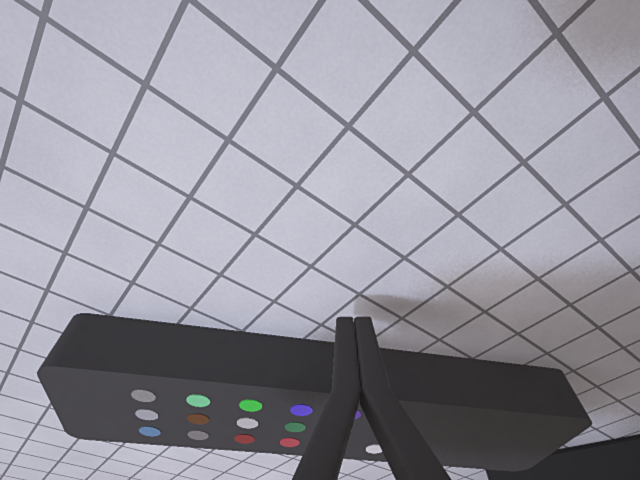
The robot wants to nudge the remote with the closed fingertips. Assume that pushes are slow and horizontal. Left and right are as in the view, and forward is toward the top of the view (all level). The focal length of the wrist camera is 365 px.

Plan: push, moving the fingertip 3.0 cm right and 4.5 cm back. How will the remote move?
It slides, and turns clockwise by about 15° (seen from above).
